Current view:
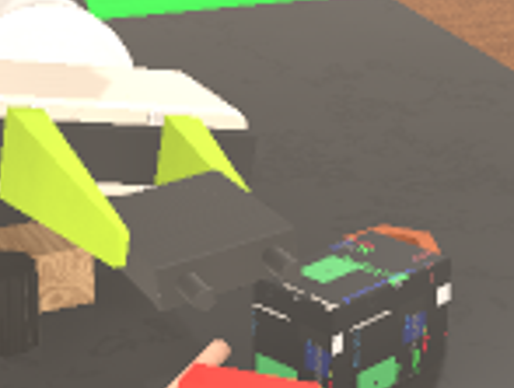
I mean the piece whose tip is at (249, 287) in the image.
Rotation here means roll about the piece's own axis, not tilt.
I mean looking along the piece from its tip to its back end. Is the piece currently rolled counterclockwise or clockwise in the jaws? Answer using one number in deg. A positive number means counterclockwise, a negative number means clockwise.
17.6
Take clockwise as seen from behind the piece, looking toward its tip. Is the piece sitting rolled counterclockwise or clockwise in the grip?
Clockwise
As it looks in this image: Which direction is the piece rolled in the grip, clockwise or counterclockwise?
Counterclockwise
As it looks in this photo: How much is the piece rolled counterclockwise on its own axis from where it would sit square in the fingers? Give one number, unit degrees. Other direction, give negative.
17.6
